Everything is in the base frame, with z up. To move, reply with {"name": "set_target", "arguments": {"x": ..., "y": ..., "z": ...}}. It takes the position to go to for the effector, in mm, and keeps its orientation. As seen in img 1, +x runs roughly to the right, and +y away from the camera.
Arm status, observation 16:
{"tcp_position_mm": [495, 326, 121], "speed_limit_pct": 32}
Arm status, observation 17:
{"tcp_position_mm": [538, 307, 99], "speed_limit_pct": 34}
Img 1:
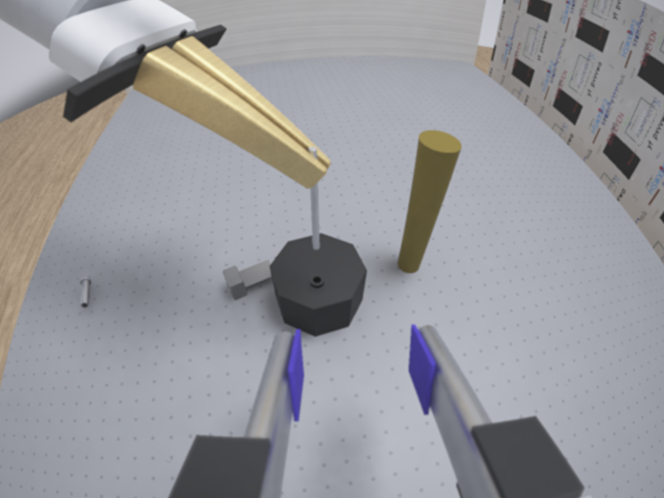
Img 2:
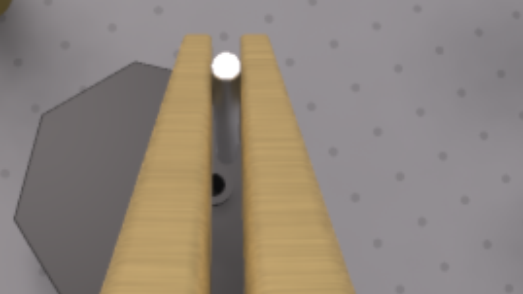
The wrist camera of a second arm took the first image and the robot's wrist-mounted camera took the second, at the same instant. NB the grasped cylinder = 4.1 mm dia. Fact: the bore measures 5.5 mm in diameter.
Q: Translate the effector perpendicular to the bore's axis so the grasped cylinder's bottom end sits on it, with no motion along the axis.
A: {"name": "set_target", "arguments": {"x": 538, "y": 307, "z": 99}}

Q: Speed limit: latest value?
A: 34%

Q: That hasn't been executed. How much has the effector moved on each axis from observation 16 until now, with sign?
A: [43, -19, -22]
